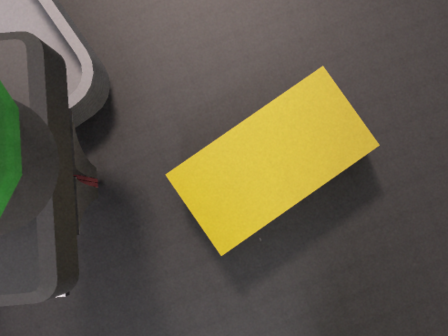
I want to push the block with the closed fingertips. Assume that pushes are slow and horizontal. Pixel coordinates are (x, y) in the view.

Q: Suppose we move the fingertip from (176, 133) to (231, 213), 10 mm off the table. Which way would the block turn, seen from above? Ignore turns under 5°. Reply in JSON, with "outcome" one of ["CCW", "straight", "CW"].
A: {"outcome": "CCW"}
